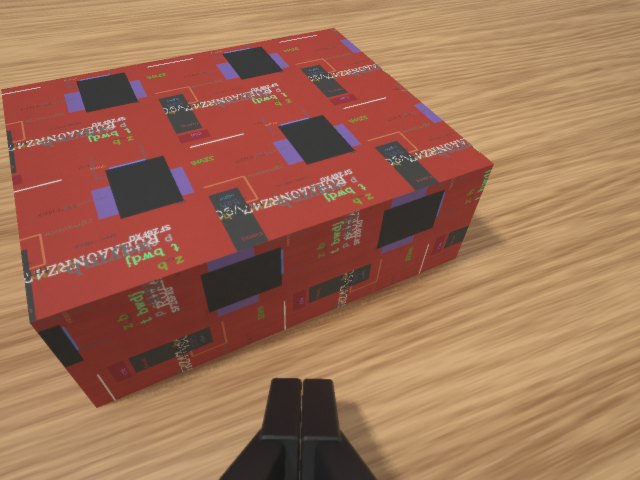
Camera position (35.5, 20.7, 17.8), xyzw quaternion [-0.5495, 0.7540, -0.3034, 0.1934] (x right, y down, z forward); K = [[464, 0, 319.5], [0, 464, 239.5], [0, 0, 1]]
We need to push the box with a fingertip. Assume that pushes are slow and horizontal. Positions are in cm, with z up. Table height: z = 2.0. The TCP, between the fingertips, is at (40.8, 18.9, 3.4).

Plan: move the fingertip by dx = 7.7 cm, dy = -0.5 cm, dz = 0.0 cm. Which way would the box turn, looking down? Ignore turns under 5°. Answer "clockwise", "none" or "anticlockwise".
none
